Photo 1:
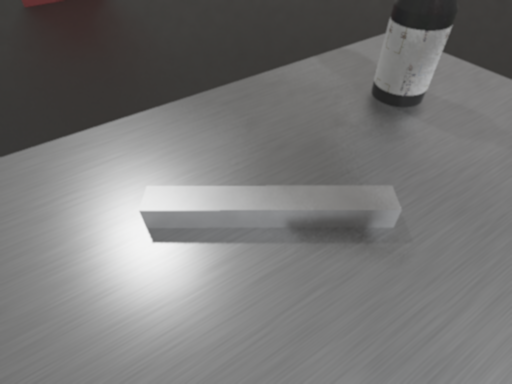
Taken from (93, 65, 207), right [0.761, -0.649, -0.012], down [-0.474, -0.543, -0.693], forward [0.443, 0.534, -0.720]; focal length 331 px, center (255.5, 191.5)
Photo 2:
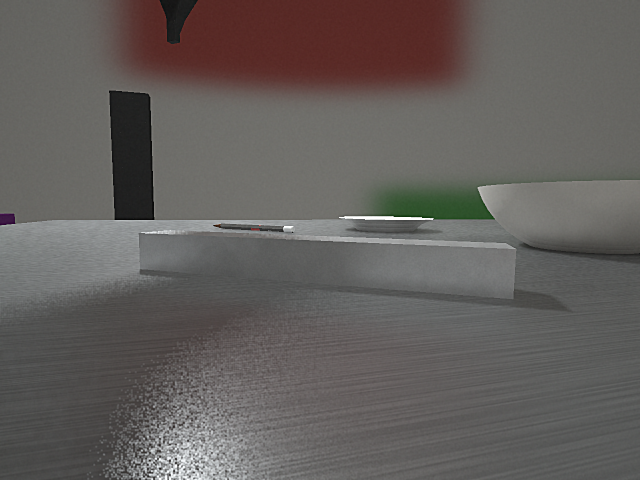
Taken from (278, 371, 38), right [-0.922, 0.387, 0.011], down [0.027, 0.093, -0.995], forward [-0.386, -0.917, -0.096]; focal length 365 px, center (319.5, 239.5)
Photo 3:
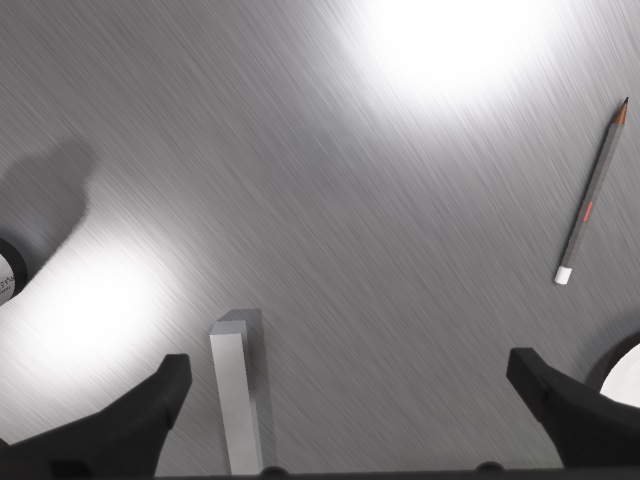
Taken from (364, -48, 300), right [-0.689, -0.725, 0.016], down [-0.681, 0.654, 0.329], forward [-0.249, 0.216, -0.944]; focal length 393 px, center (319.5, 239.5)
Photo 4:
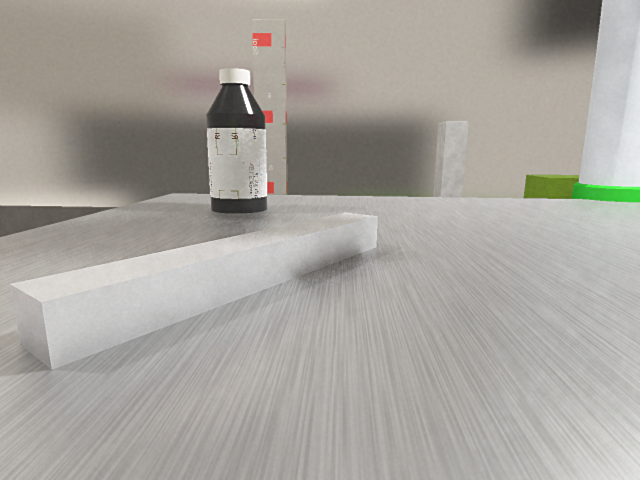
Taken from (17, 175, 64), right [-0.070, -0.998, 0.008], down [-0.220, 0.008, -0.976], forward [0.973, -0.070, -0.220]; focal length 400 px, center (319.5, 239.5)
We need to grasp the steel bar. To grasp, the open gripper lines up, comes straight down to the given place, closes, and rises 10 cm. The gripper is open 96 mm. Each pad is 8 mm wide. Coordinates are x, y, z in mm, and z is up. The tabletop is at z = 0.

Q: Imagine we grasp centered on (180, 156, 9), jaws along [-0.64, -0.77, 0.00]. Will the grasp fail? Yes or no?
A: Yes
